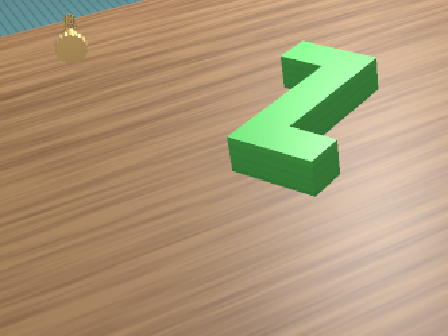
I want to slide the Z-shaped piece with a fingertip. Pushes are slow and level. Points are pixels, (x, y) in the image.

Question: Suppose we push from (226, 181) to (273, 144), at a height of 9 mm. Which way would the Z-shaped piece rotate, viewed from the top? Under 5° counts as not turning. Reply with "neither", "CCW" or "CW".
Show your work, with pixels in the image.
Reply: In the image, it goes mostly right.
The center of mass is at (308, 111). Projected to the push's height, it's at (308, 116).
The push's line passes through the center of mass.
Pushing right, through the center of mass, slides it with almost no turn.
Answer: neither
